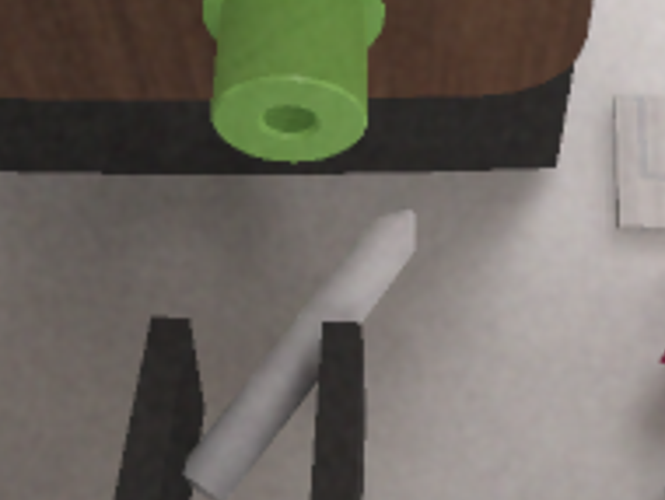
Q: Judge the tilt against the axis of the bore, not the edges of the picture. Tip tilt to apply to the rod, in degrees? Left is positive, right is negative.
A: +35°
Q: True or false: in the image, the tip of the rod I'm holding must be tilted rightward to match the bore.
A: False
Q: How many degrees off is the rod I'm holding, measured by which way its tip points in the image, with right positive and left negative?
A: 35°
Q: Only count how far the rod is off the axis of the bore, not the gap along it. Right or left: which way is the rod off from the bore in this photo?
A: It's off to the right.
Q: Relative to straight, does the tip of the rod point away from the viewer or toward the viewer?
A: toward
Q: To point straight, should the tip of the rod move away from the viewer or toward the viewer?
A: away
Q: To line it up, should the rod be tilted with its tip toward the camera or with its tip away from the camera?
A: Tilt it 4° with its tip away from the camera.
